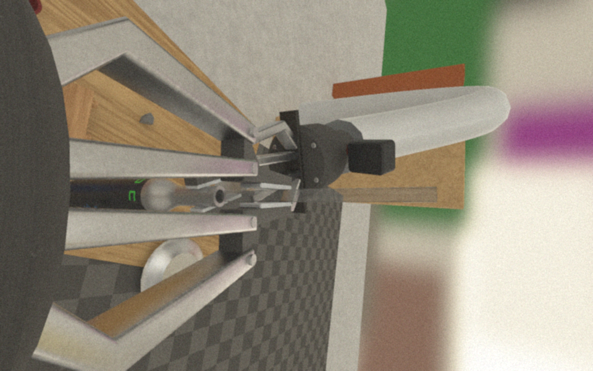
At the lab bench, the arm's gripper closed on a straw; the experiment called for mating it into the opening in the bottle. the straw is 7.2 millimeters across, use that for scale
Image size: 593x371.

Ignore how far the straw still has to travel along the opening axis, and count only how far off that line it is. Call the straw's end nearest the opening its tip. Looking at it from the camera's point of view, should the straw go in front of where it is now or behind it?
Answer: front
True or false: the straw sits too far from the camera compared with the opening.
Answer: True
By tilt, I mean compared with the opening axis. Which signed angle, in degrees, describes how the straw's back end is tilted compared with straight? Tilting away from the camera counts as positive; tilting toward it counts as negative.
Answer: -2°
